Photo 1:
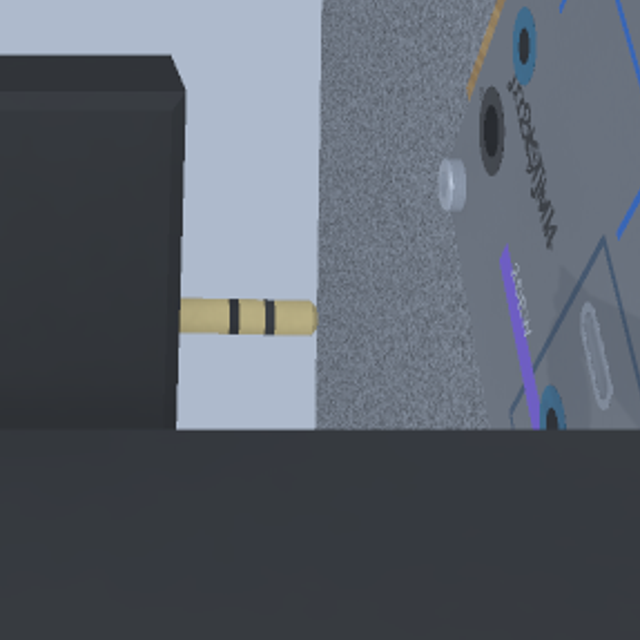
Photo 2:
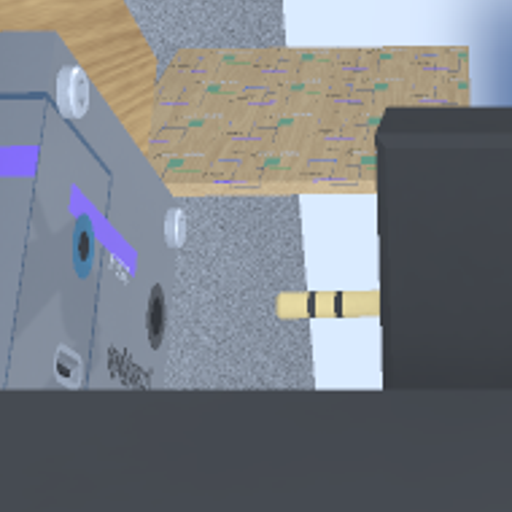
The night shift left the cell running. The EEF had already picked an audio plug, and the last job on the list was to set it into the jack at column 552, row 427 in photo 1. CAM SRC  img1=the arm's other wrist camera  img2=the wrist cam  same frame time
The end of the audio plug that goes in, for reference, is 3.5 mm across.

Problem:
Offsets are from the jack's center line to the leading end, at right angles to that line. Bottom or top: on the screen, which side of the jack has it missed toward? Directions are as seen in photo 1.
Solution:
top
